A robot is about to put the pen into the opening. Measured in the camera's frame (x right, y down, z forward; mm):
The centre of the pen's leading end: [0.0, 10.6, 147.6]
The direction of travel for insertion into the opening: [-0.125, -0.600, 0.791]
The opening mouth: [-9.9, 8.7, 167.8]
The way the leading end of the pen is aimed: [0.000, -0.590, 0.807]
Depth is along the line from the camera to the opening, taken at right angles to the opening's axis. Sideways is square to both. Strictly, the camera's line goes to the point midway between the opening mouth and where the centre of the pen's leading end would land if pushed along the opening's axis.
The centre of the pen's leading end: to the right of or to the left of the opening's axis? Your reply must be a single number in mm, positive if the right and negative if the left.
+8.7
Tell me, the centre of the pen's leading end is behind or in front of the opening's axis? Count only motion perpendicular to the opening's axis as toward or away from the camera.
in front
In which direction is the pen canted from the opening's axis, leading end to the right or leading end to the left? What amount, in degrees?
right, 7°
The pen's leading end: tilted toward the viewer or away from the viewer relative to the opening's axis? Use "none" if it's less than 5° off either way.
none
